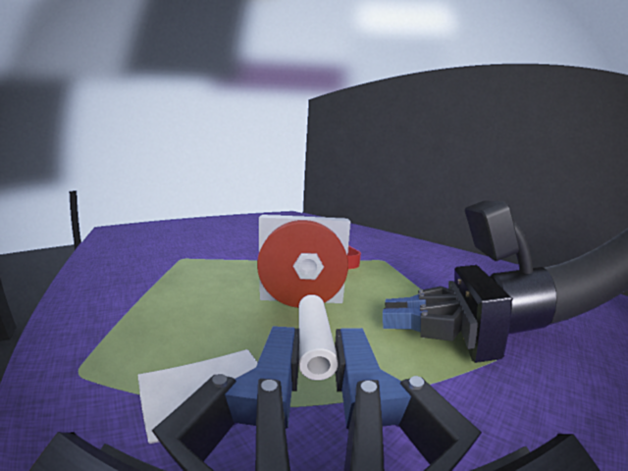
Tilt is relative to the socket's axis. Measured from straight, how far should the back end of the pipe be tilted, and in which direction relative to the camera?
7.6°, away from the camera
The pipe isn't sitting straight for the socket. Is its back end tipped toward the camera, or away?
Toward
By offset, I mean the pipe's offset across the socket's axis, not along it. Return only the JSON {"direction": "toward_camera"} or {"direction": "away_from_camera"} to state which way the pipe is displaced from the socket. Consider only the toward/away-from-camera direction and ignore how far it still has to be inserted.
{"direction": "toward_camera"}
